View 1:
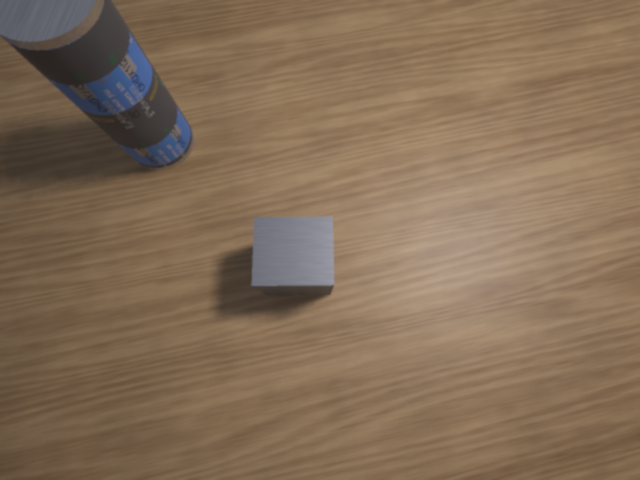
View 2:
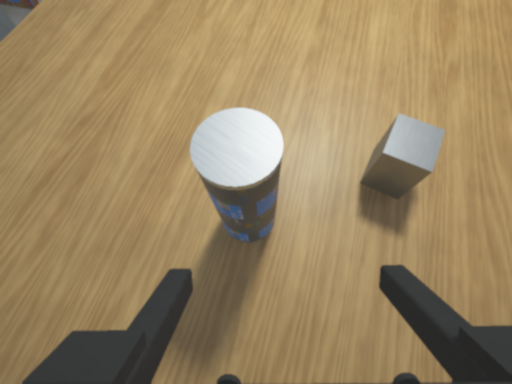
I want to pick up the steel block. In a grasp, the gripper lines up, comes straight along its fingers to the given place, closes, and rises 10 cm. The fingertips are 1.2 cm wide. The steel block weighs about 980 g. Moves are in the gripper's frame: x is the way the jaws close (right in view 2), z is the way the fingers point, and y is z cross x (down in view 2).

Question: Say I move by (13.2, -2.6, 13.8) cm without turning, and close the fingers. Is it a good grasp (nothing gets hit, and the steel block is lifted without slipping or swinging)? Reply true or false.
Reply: false

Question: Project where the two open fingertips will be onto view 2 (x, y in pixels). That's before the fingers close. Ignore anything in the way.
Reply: (364, 177) and (456, 175)
